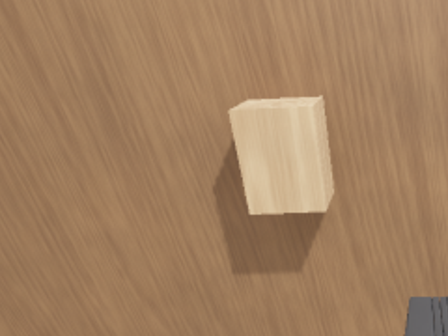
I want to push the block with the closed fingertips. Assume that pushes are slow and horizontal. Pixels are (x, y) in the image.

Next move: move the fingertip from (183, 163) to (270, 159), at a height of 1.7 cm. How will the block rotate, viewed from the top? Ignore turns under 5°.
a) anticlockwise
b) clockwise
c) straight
c
